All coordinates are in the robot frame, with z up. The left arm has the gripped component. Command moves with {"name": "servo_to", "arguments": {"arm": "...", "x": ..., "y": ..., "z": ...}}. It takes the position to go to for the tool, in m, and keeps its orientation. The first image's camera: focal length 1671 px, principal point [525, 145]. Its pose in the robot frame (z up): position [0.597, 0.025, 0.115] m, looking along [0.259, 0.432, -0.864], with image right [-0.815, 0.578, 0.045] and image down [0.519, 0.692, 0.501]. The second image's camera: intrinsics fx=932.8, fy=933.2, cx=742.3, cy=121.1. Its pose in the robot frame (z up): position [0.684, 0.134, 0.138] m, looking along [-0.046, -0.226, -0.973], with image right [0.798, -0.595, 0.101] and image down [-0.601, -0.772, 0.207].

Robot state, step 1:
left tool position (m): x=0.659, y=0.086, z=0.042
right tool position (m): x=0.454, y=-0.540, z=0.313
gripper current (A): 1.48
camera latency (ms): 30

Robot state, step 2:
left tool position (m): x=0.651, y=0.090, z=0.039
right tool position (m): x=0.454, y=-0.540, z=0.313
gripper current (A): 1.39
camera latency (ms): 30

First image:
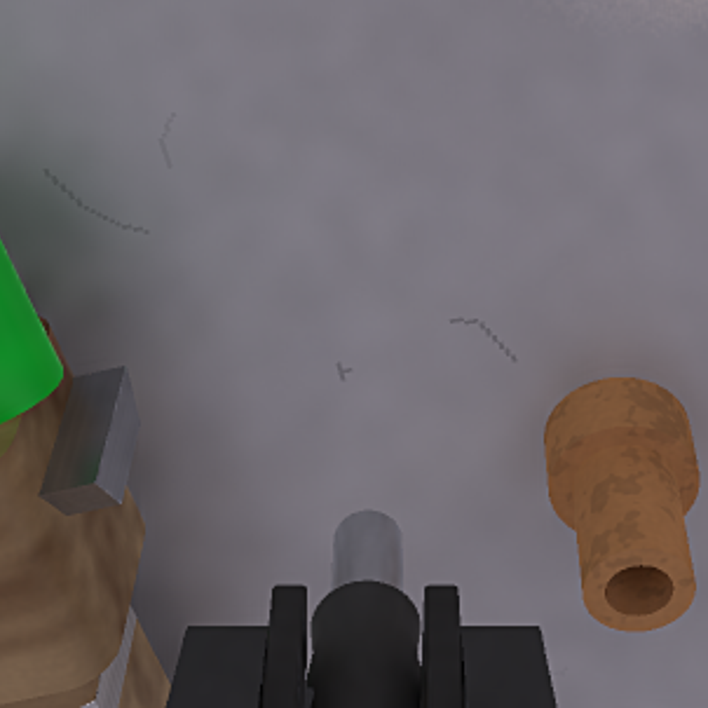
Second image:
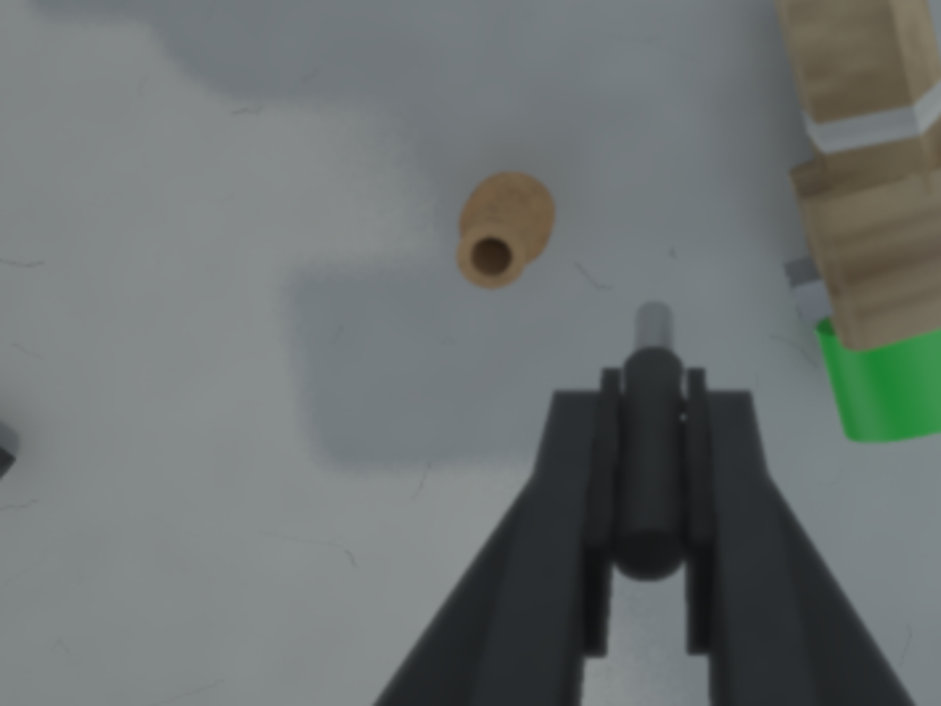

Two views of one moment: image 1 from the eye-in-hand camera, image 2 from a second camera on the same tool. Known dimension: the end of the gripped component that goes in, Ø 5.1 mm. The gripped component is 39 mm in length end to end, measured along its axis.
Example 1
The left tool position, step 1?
x=0.659, y=0.086, z=0.042
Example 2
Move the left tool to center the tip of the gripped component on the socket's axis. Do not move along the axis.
{"name": "servo_to", "arguments": {"arm": "left", "x": 0.639, "y": 0.109, "z": 0.039}}
